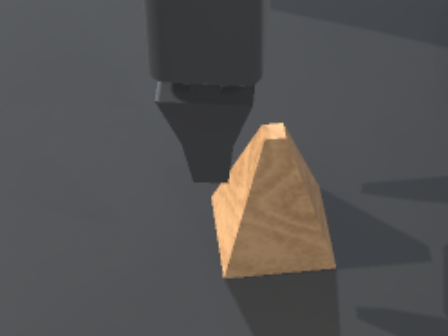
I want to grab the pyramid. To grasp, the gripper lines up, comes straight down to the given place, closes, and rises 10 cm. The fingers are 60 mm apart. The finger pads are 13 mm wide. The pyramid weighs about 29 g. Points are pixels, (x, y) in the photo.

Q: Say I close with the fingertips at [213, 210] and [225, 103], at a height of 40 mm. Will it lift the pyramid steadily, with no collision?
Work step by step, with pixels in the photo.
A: Way in: clear.
Between the pads: nothing. They close 4 mm to the side of it.
Answer: No.
